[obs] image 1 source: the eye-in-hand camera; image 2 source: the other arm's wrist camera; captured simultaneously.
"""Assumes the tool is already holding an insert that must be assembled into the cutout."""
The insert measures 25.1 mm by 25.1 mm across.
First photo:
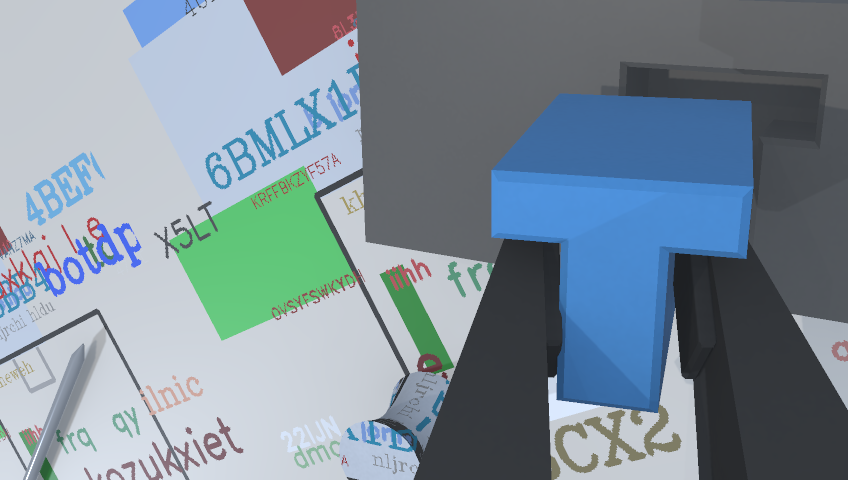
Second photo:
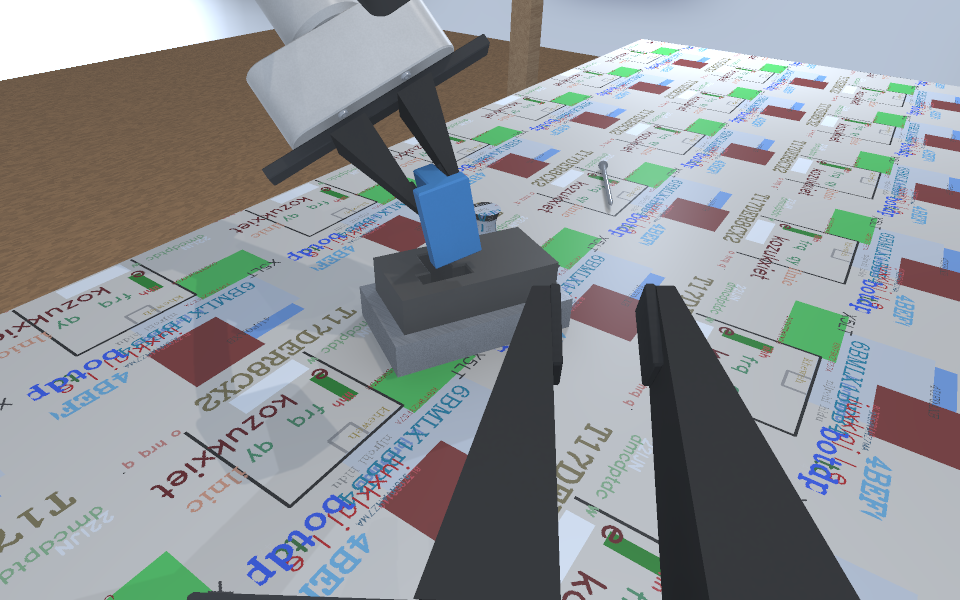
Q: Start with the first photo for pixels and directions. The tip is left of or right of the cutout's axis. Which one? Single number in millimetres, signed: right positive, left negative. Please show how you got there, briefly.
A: Tip at (647, 185), cutout at (711, 166)
Gap along the axis ≈ 6.7 mm
Pushed straight in, it lands at (661, 173)
Its miss has a component of 49.3 px left
Scale that way ≈ 7.06 px/mm
Offset = 49.3 / 7.06 = 7.0 mm
Answer: -7.0
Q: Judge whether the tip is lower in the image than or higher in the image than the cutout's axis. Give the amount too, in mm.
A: lower, 1.9 mm
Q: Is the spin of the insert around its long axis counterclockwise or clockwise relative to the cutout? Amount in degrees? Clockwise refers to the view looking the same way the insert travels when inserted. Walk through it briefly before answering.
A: Across its tip, its midline runs from (564, 179) to (735, 191)
Matched to the cutout, that would run from (564, 179) to (735, 191)
So it's rolled about 0°
Answer: 0°
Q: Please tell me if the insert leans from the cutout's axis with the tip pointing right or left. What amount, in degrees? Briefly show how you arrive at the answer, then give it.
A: Tip at (647, 185)
30 mm back along its center line: (623, 259)
If it were straight, that would be at (573, 252)
The difference has a component of 49.9 px right
At about 8.66 px/mm, that's 49.9 / 8.66 = 5.8 mm
Its tail end leans asin(5.8 / 30) = 11° that way, so its tip points left
Answer: left, 11°
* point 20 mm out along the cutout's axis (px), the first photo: (674, 205)
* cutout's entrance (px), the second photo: (437, 265)
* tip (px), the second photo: (449, 249)
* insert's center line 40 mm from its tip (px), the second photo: (433, 178)
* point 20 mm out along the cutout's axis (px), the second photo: (437, 230)
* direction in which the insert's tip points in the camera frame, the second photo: [0.15, 0.77, 0.63]
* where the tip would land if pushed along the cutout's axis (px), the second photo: (449, 260)
